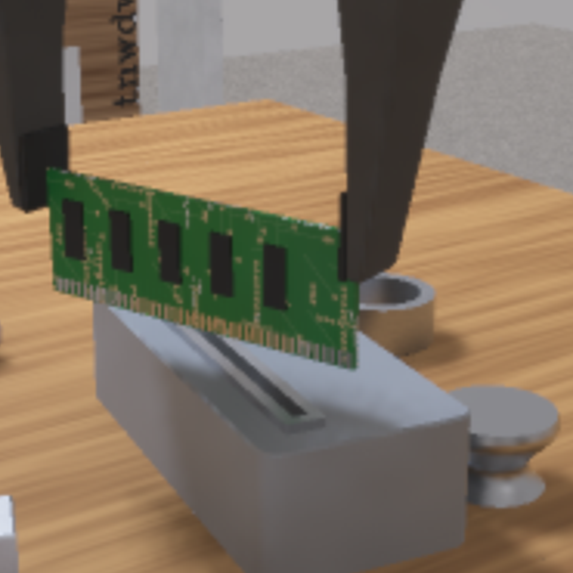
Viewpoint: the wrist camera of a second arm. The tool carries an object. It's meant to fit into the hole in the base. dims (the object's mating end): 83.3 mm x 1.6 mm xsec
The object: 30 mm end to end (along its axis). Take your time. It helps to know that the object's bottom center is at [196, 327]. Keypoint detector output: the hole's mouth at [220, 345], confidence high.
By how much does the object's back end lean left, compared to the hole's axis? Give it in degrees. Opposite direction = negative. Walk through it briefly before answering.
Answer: Bottom at [196, 327]
30 mm back along its center line: [192, 198]
If it were straight, that would be at [194, 197]
The difference has a component of 1.5 px left
At about 4.67 px/mm, that's 1.5 / 4.67 = 0.3 mm
Its back end leans asin(0.3 / 30) = 1° that way, so its bottom points right
Answer: 1

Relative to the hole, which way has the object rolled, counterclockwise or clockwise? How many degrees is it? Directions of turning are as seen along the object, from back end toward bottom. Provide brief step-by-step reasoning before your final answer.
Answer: Across its bottom, its midline runs from [62, 291] to [347, 367]
Matched to the hole, that would run from [136, 271] to [269, 396]
So it's rolled about 31° counterclockwise
Answer: counterclockwise, 31°

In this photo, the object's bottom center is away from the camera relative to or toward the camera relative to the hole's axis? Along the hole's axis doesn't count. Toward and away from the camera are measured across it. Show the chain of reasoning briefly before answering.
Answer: Bottom at [196, 327], hole at [220, 345]
Gap along the axis ≈ 6.8 mm
Pushed straight in, it lands at [196, 356]
Its miss has a component of 10.5 px toward the camera
Scale that way ≈ 1.65 px/mm
Offset = 10.5 / 1.65 = 6.4 mm
Answer: toward

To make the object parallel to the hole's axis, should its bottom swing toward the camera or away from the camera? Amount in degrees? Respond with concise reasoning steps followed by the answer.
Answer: If it were straight, the object would be seen about 69° from end-on
It's seen about 67° from end-on
Its back end leans 69 - 67 = 2° toward the camera, so its bottom points away from the camera
Answer: toward, 2°

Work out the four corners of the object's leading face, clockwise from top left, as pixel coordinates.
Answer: [59, 292], [64, 290], [349, 366], [345, 369]

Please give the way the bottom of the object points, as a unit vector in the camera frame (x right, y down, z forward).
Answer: [-0.01, 0.95, 0.33]

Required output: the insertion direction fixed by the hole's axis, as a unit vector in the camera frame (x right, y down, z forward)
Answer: [-0.02, 0.95, 0.30]

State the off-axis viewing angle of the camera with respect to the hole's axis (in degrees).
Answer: 68°

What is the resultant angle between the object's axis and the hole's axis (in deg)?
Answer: 2°
